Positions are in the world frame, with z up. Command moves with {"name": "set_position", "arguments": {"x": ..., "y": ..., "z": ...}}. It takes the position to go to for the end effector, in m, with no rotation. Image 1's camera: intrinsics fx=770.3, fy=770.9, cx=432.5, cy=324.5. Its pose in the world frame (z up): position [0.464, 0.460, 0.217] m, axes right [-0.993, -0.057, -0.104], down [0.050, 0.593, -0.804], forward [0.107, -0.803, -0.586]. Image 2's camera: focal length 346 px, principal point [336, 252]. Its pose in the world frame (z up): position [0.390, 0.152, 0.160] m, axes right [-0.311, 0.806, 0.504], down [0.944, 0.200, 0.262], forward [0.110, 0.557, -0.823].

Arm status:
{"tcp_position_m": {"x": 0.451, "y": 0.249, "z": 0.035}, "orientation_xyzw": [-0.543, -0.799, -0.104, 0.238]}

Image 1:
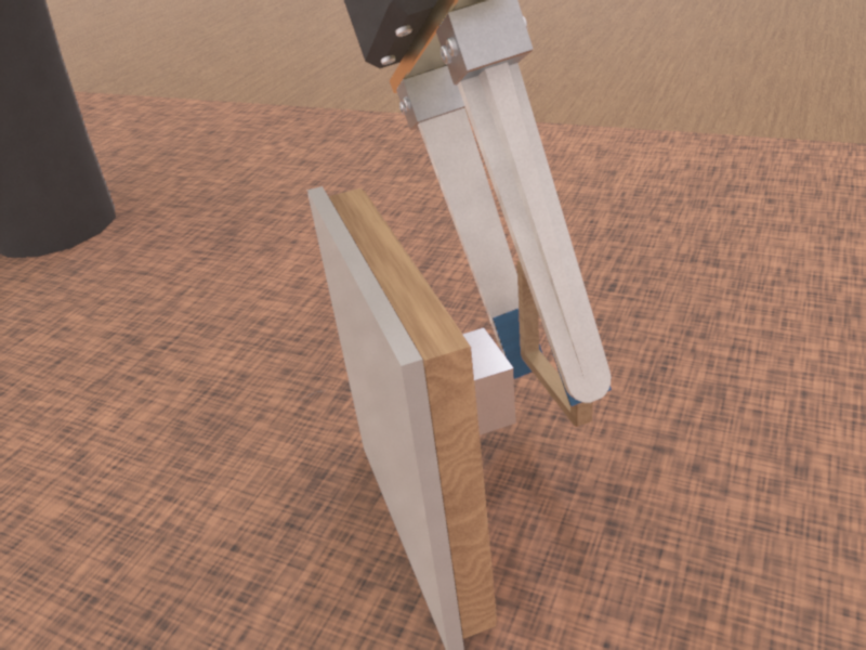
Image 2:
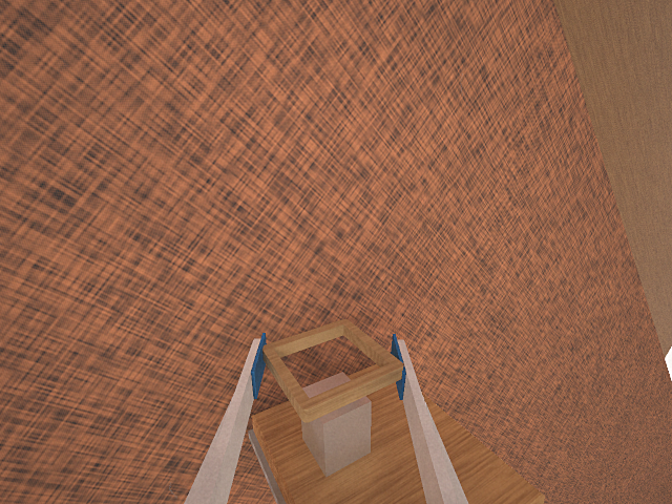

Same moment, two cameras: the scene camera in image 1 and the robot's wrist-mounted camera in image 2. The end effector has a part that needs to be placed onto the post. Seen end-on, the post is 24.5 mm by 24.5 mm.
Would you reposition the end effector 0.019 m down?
{"name": "set_position", "arguments": {"x": 0.451, "y": 0.249, "z": 0.016}}
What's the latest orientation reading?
[-0.543, -0.799, -0.104, 0.238]
